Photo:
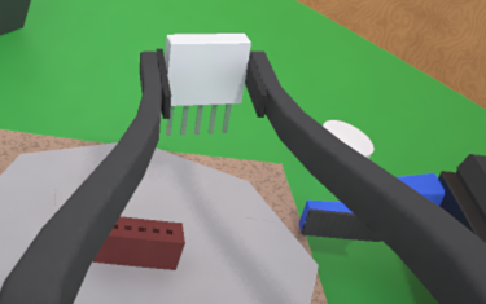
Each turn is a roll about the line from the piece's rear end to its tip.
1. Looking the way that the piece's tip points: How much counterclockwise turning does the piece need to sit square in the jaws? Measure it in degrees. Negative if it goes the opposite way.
-7
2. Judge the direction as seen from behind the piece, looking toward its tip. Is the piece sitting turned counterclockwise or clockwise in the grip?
Counterclockwise
